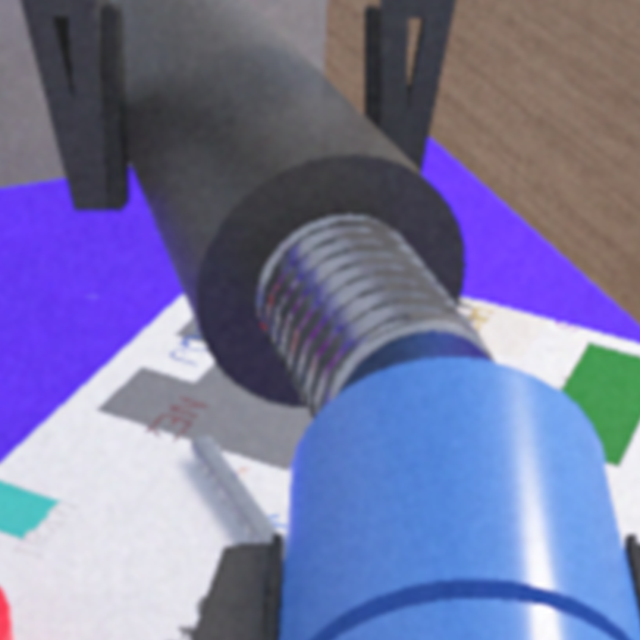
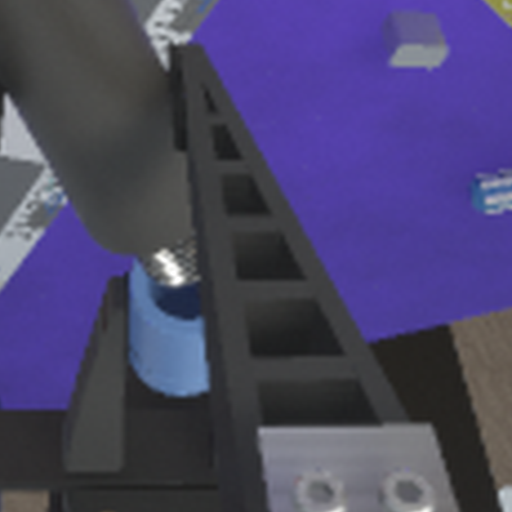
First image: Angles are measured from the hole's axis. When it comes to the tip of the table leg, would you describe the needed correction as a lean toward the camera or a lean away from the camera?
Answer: Away
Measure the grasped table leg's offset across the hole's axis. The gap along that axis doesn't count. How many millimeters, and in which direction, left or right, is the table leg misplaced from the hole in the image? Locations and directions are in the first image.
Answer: 2.1 mm, left
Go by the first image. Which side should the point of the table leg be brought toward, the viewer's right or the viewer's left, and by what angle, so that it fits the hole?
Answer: The viewer's left, 18°
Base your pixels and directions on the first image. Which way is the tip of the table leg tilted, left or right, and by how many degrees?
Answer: Right, 18 degrees
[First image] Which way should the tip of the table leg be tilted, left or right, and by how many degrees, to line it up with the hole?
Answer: Left, 18 degrees
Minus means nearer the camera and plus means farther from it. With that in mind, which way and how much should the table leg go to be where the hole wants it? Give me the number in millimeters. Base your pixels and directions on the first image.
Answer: -0.8 mm
